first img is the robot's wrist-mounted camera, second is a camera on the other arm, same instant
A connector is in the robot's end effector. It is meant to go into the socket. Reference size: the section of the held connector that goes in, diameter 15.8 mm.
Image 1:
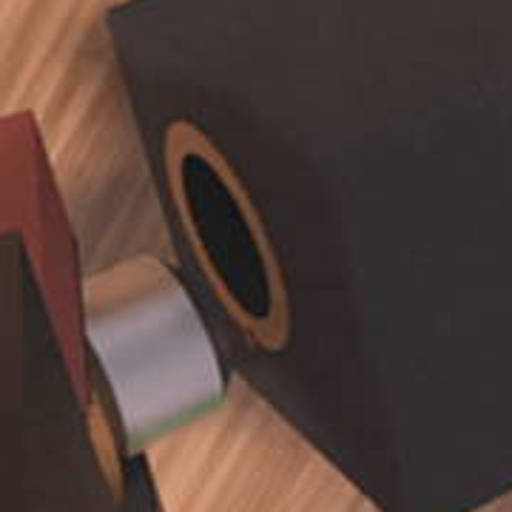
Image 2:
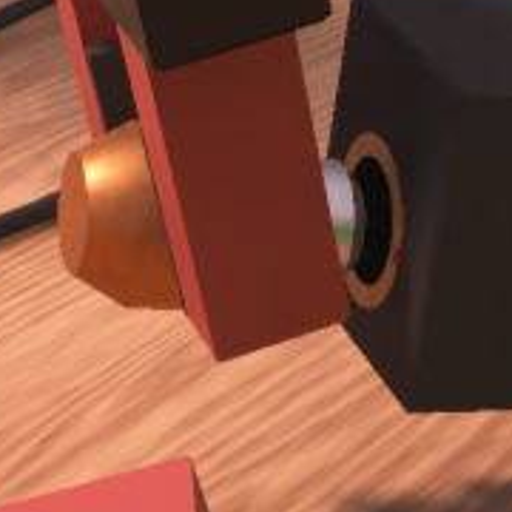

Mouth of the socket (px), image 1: (225, 236)
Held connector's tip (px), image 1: (201, 325)
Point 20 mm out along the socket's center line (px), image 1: (24, 330)
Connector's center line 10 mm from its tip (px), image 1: (102, 370)
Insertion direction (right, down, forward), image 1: [0.88, -0.41, 0.25]
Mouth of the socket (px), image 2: (368, 220)
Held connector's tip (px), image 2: (349, 224)
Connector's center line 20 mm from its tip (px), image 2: (195, 217)
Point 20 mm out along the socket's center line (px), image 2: (219, 220)
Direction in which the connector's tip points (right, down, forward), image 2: [0.93, -0.01, 0.36]
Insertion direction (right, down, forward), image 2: [0.93, -0.05, 0.37]
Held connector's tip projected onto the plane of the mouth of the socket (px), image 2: (387, 224)
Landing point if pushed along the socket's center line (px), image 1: (251, 301)

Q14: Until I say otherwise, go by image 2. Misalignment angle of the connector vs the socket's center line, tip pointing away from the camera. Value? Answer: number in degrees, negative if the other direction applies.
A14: -1.4

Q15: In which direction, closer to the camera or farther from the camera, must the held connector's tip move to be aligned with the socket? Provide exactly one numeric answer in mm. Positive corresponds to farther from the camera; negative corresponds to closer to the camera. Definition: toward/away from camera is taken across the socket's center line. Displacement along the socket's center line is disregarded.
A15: 6.4

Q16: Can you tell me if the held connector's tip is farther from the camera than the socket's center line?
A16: No

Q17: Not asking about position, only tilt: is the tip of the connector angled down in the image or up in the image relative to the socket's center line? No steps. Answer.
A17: Down

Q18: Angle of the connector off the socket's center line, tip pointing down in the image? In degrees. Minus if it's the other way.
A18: 2.3
